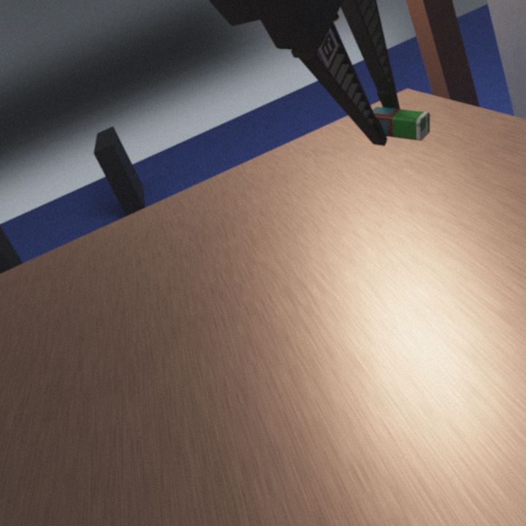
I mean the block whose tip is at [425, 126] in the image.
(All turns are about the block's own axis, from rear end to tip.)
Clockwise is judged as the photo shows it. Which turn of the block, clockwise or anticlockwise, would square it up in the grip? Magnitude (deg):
anticlockwise, 30 degrees
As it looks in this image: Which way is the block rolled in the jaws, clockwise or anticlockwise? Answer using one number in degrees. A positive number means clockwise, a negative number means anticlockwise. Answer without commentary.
30
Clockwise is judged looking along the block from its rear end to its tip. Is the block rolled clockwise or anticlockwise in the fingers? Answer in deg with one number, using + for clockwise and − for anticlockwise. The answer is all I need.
-30
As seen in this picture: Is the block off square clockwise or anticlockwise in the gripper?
clockwise
